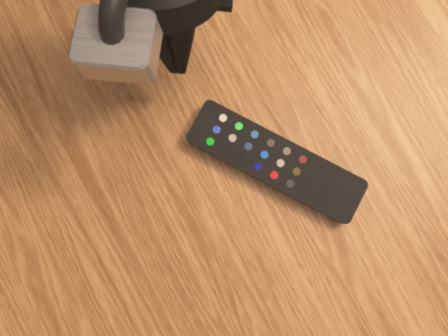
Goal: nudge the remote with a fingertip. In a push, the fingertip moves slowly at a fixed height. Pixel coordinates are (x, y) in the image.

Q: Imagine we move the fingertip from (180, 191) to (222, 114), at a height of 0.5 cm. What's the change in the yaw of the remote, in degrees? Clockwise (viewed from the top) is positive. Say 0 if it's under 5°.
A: 27
